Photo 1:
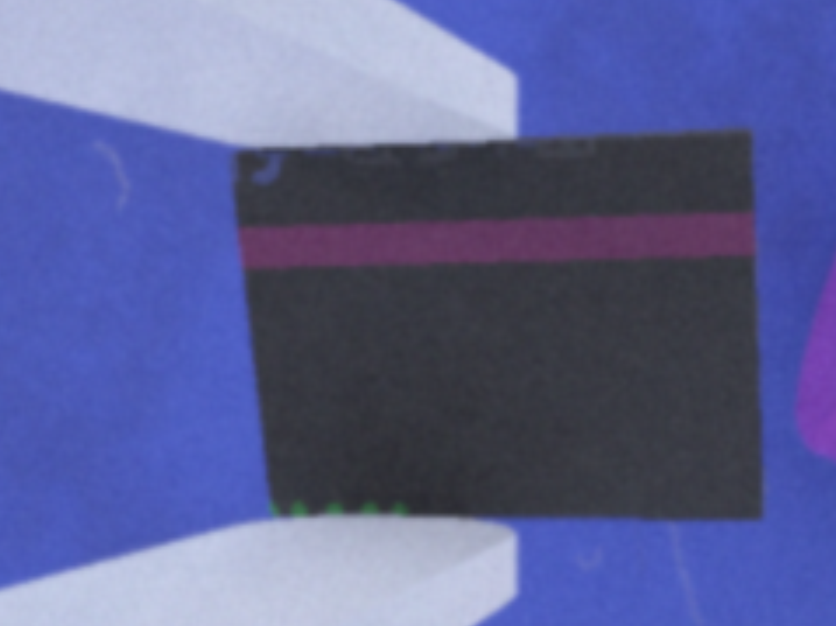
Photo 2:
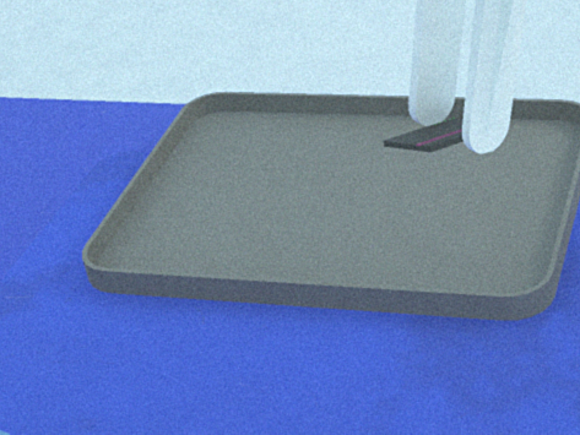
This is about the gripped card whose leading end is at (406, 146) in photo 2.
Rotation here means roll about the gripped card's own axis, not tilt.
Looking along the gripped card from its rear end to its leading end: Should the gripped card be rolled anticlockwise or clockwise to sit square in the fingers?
Anticlockwise

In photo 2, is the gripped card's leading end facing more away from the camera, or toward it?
Toward

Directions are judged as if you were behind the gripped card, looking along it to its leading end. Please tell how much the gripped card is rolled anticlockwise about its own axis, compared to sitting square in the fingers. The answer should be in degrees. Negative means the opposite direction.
-16

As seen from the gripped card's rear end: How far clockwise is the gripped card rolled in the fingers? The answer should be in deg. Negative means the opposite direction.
16
